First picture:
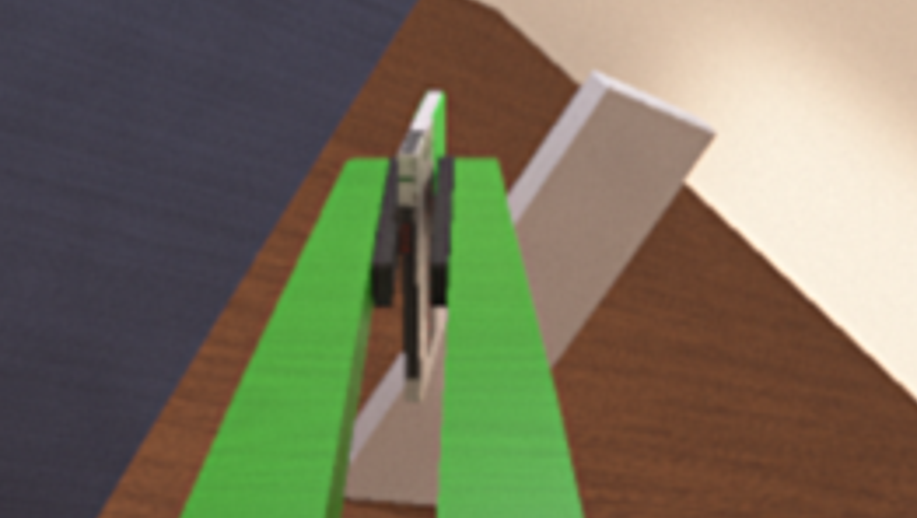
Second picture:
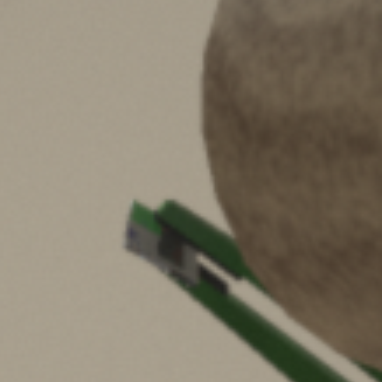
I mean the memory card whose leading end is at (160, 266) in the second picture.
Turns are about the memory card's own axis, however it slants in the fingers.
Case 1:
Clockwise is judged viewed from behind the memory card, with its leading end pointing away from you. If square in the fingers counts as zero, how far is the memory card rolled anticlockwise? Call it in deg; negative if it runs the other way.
-6

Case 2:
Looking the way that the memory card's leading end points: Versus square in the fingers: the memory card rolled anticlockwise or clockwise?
Clockwise

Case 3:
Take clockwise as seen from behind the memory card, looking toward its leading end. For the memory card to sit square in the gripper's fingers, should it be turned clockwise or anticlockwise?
Anticlockwise

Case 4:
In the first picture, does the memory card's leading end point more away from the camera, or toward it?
Away
